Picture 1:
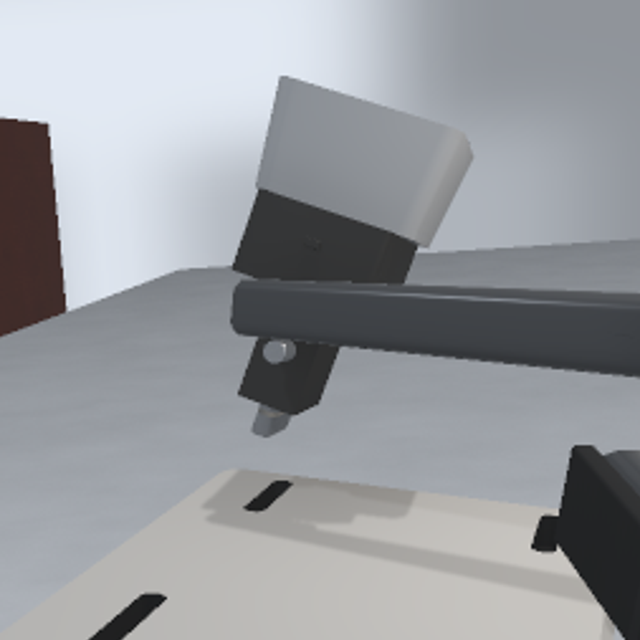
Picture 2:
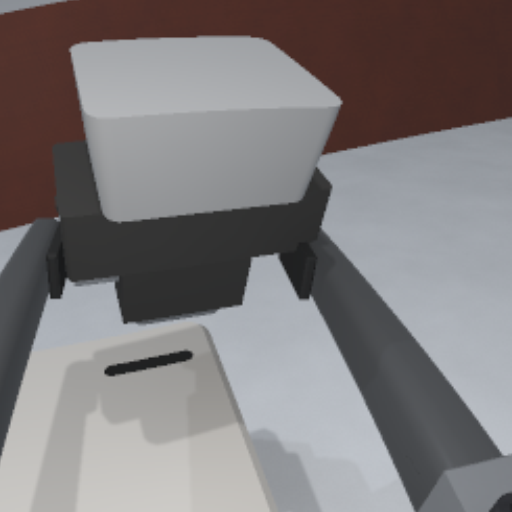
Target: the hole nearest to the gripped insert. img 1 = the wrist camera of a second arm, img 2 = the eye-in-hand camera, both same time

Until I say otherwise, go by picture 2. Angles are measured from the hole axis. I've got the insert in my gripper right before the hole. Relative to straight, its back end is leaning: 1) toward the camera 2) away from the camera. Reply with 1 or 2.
1

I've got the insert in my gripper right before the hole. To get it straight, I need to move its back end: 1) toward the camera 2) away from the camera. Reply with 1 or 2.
2

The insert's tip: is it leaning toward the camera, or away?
away

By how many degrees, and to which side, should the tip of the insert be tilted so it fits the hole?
8° to the right

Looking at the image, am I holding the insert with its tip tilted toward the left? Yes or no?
Yes

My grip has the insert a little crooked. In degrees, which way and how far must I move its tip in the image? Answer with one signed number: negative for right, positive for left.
-8°

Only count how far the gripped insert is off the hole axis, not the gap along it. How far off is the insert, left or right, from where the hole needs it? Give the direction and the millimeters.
8.5 mm right

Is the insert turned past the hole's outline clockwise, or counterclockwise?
counterclockwise

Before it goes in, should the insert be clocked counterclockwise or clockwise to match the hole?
clockwise

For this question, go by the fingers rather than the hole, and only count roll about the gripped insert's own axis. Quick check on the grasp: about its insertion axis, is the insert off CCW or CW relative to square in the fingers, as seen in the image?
CCW

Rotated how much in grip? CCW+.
+12°

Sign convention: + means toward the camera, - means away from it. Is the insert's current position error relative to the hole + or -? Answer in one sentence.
The error is -.
